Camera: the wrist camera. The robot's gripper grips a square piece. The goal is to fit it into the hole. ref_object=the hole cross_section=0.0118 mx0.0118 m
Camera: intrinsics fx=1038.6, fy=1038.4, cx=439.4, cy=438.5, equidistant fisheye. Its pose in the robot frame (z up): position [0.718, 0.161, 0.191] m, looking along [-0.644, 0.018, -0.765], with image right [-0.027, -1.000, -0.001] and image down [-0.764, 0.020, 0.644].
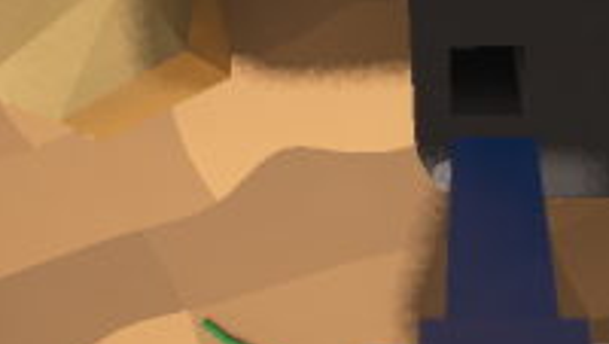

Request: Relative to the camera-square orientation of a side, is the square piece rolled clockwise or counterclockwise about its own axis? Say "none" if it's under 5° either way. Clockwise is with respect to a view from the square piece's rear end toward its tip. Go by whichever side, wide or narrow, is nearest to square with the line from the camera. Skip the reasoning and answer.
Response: none
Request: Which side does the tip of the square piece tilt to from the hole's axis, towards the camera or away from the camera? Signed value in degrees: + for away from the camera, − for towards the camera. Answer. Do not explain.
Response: -1
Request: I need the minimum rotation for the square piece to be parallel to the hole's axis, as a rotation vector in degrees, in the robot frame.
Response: [1, 1, 0]
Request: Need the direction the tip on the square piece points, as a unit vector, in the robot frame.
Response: [0.01, -0.02, -1.00]
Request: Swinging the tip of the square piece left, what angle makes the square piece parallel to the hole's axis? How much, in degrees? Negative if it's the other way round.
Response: +1
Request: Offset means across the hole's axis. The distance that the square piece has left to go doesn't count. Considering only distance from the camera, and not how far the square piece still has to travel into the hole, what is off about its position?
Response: It is too far from the camera
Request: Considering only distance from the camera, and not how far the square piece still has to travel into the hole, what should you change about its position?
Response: Move it closer to the camera
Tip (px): [493, 175]
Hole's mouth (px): [487, 81]
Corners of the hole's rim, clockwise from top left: [448, 46], [525, 45], [524, 114], [450, 116]
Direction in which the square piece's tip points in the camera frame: [0.02, -0.65, 0.76]
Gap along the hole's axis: 27.6 mm
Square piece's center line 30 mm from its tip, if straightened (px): [505, 291]
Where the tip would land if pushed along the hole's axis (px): [486, 101]
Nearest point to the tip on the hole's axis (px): [495, 152]
